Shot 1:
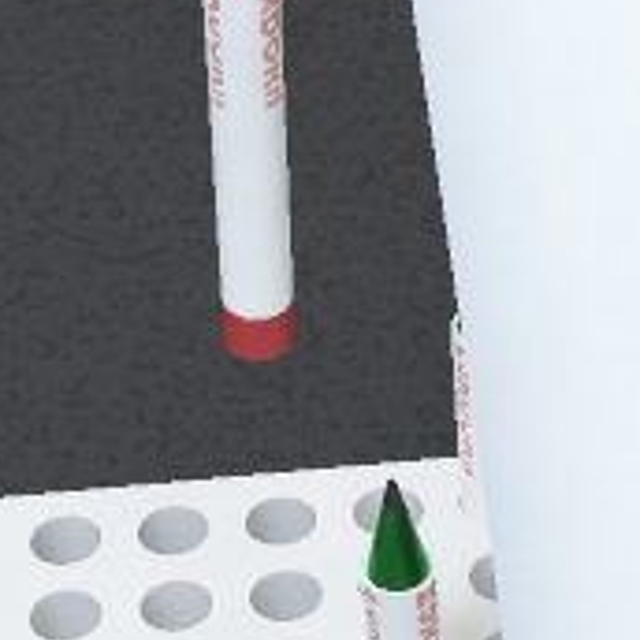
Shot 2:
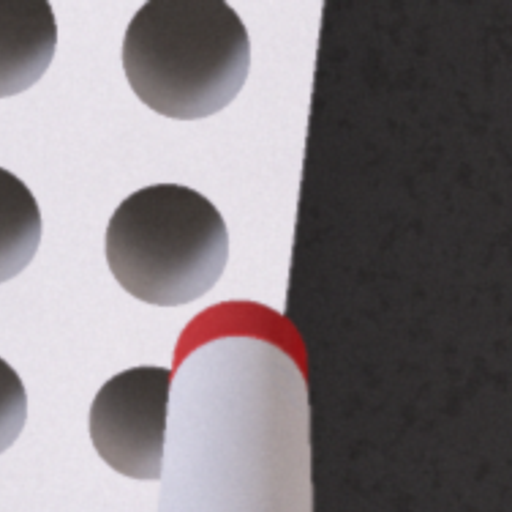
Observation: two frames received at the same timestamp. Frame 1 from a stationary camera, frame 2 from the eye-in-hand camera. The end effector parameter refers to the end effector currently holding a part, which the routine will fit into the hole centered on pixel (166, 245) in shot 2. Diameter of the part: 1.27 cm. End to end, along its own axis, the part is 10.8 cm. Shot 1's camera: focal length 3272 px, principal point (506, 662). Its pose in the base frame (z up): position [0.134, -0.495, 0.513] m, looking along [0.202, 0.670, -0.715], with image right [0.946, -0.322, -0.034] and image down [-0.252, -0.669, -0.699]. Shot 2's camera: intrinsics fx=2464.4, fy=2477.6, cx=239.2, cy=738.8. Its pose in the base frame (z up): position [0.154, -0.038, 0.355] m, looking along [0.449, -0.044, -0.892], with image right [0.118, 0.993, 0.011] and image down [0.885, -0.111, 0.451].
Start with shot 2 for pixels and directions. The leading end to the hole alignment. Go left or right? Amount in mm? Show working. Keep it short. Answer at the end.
Leading end at (239, 360), hole at (166, 245)
Gap along the axis ≈ 37.7 mm
Pushed straight in, it lands at (235, 249)
Its miss has a component of 69.0 px right
Scale that way ≈ 9.27 px/mm
Offset = 69.0 / 9.27 = 7.4 mm
Answer: left, 7.4 mm
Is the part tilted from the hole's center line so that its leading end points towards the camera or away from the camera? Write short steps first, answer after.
Leading end at (239, 360)
30 mm back along its center line: (235, 489)
If it were straight, that would be at (243, 474)
The difference has a component of 15.1 px away from the camera
At about 11.3 px/mm, that's 15.1 / 11.3 = 1.3 mm
Its back end leans asin(1.3 / 30) = 2° that way, so its leading end points towards the camera
Answer: towards
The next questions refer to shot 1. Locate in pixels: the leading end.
(259, 341)
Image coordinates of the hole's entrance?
(280, 520)
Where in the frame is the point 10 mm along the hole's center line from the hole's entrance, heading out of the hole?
(276, 481)
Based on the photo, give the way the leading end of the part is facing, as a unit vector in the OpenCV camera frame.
[-0.01, 0.69, 0.72]
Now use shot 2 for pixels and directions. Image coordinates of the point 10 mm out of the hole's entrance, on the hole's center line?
(165, 272)
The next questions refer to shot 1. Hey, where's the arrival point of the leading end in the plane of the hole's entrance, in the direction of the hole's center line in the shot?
(277, 494)
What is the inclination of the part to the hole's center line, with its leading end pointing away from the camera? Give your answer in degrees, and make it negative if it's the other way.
1
